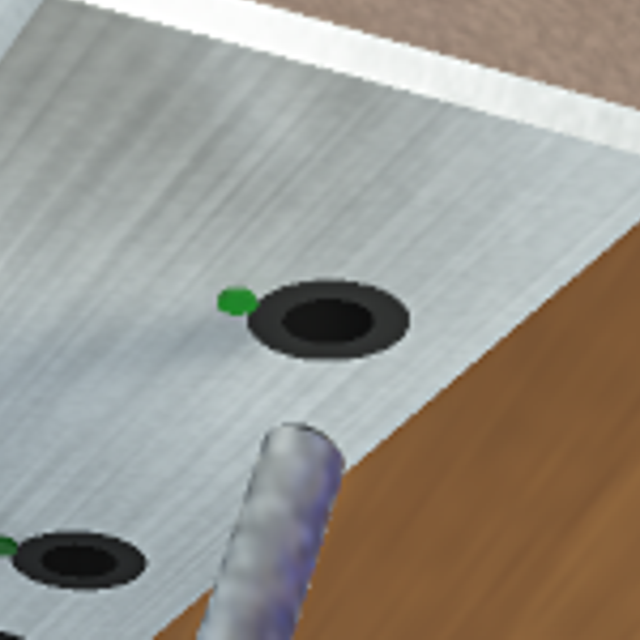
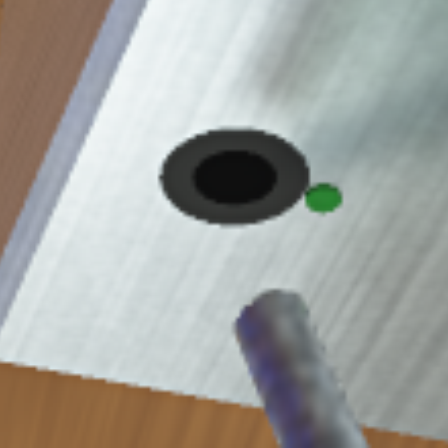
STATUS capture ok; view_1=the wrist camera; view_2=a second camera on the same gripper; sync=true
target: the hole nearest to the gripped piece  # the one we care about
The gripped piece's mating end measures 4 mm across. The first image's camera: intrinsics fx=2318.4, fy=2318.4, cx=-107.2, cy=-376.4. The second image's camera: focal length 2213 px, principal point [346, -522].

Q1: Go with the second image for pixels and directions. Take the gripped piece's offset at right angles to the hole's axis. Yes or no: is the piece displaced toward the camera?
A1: No

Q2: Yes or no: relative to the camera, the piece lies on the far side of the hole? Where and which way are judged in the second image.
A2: Yes

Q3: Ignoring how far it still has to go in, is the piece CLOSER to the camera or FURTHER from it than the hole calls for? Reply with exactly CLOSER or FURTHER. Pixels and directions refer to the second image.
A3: FURTHER

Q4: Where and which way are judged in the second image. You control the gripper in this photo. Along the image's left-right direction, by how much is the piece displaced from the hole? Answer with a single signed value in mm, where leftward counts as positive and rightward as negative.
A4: -1.6 mm

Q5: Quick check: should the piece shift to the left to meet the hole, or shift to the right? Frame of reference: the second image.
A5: It should shift to the left.

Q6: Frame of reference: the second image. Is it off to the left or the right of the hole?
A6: right

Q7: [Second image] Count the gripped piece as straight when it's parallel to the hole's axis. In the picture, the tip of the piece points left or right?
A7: left

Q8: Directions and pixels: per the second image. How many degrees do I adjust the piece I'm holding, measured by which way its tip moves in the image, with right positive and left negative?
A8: 20°

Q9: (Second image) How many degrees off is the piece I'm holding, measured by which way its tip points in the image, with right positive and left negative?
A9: -20°
